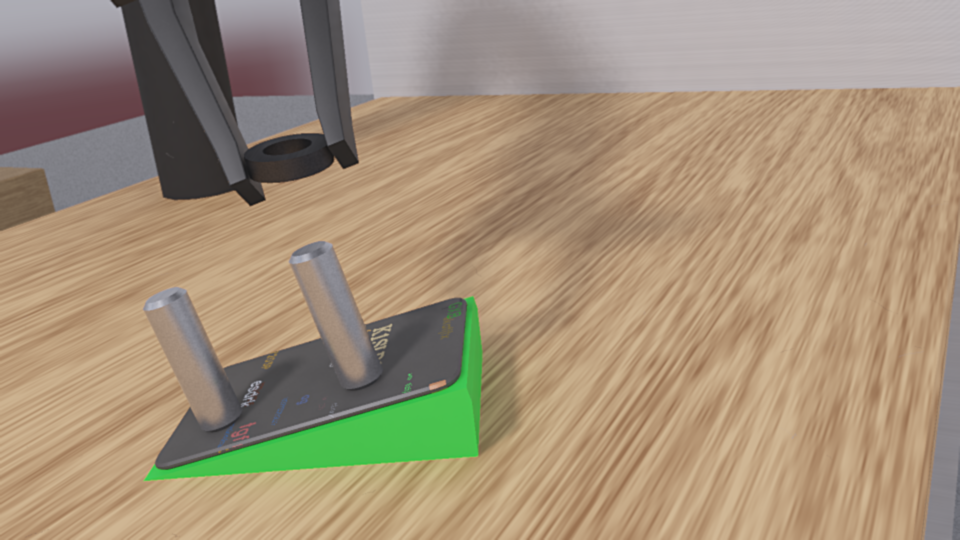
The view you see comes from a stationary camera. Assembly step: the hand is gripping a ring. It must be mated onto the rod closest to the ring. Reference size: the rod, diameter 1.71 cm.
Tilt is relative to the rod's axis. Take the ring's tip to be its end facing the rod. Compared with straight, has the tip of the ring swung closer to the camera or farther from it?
farther

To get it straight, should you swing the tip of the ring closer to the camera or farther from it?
closer

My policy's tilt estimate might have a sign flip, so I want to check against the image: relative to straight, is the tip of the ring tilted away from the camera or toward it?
The tip is tilted away from the camera.

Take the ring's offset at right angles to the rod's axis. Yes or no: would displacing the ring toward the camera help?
No

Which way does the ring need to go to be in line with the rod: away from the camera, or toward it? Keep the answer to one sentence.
It needs to go away from the camera.

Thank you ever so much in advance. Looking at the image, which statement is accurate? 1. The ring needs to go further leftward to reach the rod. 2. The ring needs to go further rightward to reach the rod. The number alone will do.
1

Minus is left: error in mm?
6 mm

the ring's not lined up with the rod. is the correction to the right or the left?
to the left

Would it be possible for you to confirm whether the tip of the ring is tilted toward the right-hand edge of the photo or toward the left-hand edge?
It is tilted toward the left-hand edge.
